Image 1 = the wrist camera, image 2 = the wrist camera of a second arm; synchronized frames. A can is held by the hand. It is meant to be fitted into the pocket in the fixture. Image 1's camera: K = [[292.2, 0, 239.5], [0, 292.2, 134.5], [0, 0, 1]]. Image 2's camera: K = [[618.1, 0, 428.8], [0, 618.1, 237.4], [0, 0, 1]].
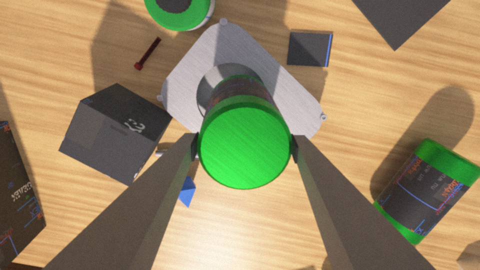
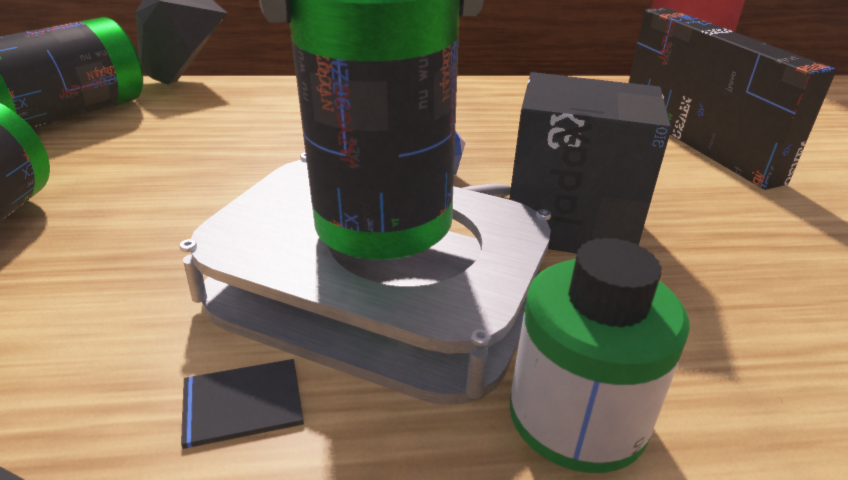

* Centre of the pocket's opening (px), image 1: [231, 98]
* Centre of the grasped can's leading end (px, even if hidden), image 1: [240, 106]
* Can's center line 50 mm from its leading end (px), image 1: [242, 129]
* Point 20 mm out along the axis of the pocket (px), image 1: [230, 106]
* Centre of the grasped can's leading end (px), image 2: [383, 222]
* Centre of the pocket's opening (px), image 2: [405, 237]
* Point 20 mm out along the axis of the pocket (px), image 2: [406, 185]
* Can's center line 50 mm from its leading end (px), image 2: [377, 76]
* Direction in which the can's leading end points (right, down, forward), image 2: [-0.01, 0.82, 0.57]
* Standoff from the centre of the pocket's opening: 4 mm
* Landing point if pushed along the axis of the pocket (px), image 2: [383, 233]
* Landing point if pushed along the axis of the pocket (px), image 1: [240, 104]
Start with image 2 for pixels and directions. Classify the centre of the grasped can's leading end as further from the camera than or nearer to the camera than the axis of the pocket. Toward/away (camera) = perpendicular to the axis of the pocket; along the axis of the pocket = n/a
Further
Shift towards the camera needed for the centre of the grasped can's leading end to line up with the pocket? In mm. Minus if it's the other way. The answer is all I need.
2
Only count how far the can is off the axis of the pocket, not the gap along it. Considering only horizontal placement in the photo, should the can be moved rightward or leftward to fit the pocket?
It should be moved rightward.
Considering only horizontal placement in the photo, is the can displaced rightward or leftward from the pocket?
It's displaced leftward.
